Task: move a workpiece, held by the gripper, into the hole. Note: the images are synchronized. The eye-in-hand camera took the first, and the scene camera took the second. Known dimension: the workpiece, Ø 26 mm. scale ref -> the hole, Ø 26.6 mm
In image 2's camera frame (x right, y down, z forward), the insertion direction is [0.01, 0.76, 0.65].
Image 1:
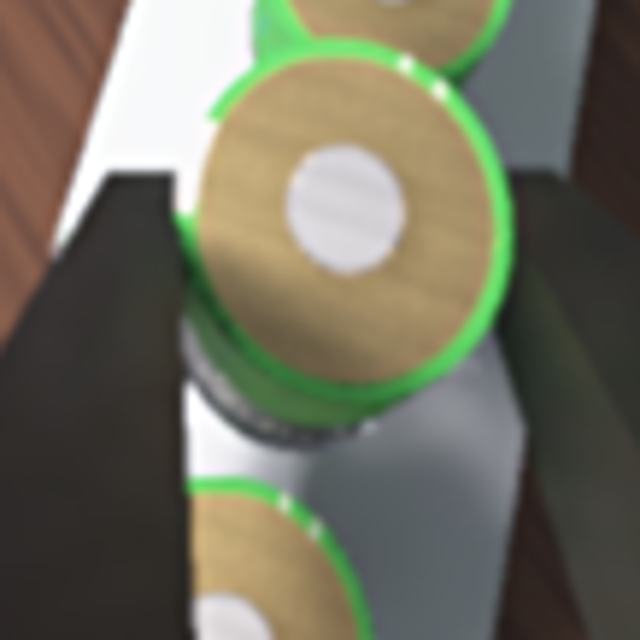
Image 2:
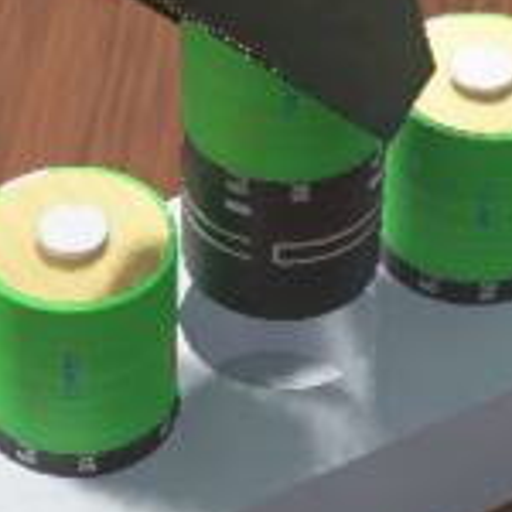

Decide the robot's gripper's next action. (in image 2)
It's lined up and straight, so push it straight in.
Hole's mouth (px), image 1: [292, 309]
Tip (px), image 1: [299, 295]
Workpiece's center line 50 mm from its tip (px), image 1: [345, 210]
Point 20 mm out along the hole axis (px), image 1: [306, 284]
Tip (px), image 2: [280, 252]
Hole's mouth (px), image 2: [278, 316]
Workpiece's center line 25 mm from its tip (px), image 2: [285, 108]
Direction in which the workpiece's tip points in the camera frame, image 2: [0.02, 0.76, 0.64]
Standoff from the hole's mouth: 11.8 mm
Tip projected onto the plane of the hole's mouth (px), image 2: [277, 316]
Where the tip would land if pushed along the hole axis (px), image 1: [291, 309]
